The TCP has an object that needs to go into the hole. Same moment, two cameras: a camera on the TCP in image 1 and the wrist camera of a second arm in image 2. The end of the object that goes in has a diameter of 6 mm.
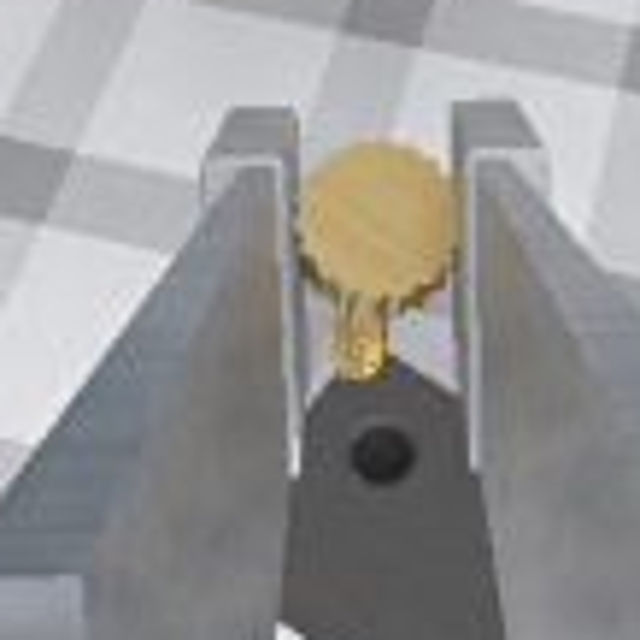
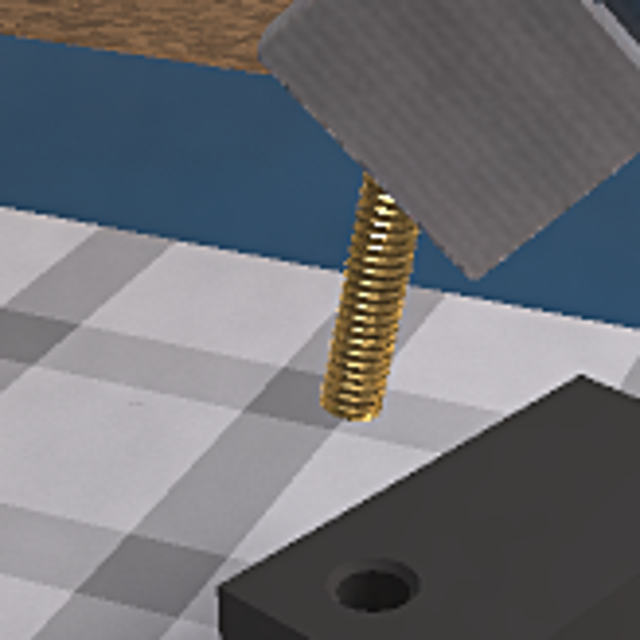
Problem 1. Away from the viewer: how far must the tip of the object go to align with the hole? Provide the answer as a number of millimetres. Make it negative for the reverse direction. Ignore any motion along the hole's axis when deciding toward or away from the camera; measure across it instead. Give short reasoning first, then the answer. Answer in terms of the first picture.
The first picture: bottom at (355, 355), hole at (382, 450)
The second picture: bottom at (350, 408), hole at (373, 584)
Let g be the gap along the axis, d the offset away from the first picture's camera, and s the offset to the right in the first picture
s ≈ -2.5 mm
In the first picture it looks 10.3 mm out along the axis: 0.39 g + 0.92 d + 0.02 s = 10.3
In the second picture it looks 16.4 mm out along the axis: 0.81 g + 0.04 d + 0.58 s = 16.4
Solving: g = 21.9 mm, d = 1.9 mm
So: -1.9
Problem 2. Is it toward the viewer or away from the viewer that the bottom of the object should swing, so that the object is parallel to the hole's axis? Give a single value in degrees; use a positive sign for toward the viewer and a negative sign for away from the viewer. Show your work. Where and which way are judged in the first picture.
If it were straight, the object would be seen about 26° from end-on
It's seen about 17° from end-on
Its back end leans 26 - 17 = 9° toward the viewer, so its bottom points away from the viewer
So: +9
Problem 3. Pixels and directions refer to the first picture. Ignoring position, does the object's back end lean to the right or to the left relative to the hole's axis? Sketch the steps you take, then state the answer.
Bottom at (355, 355)
30 mm back along its center line: (372, 259)
If it were straight, that would be at (345, 207)
The difference has a component of 24.7 px to the right
At about 10.99 px/mm, that's 24.7 / 10.99 = 2.2 mm
Its back end leans asin(2.2 / 30) = 4° that way, so its bottom points to the left
So: Right
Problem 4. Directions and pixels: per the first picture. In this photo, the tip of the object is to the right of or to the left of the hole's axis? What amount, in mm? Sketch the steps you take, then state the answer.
Bottom at (355, 355), hole at (382, 450)
Gap along the axis ≈ 21.9 mm
Pushed straight in, it lands at (360, 435)
Its miss has a component of 20.9 px to the left
Scale that way ≈ 8.21 px/mm
Offset = 20.9 / 8.21 = 2.5 mm
So: Left, 2.5 mm
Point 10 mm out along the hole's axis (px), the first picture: (381, 416)
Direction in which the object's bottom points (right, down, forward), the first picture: [-0.08, 0.39, 0.92]
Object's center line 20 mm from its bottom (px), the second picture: (390, 208)
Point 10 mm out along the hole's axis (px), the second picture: (373, 501)
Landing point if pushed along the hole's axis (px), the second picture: (350, 597)
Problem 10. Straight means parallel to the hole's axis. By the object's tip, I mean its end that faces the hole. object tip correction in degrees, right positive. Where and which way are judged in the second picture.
10
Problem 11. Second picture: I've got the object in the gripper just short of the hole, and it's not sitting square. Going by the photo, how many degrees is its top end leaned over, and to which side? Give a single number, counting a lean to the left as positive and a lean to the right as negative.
-10°
